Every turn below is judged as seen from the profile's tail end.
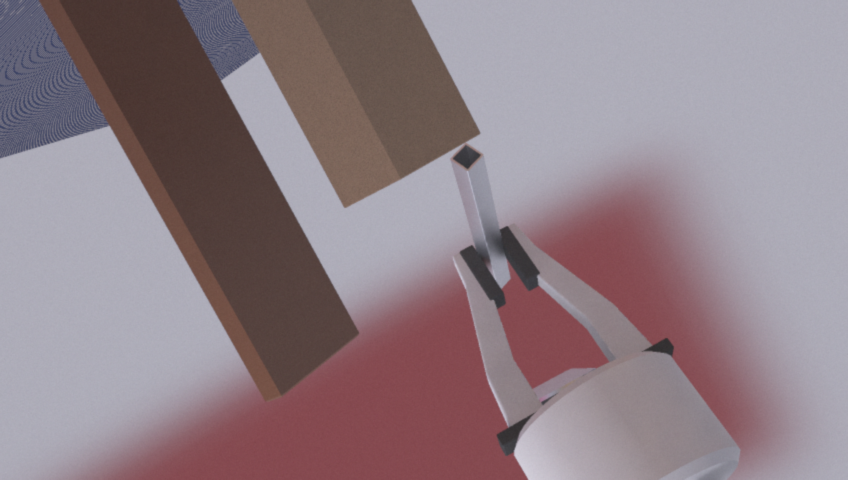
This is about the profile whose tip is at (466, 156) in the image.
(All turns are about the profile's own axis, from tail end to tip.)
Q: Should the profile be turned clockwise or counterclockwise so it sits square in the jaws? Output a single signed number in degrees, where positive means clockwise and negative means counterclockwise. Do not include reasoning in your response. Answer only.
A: -19.6
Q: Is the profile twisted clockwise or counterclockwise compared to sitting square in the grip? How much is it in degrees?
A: 19.6° clockwise
